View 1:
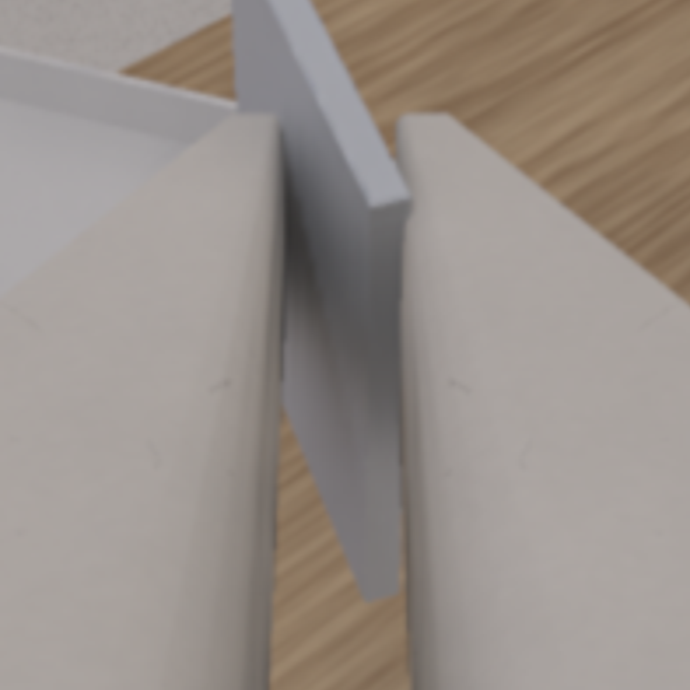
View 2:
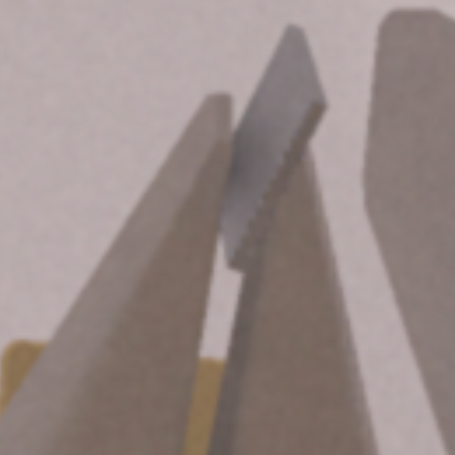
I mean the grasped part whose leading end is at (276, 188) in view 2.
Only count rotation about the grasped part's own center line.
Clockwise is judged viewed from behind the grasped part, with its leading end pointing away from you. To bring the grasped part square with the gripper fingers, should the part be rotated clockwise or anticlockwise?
Clockwise
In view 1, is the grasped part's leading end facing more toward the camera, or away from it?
Away
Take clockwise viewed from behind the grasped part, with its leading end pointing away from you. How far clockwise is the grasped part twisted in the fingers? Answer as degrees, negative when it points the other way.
-18
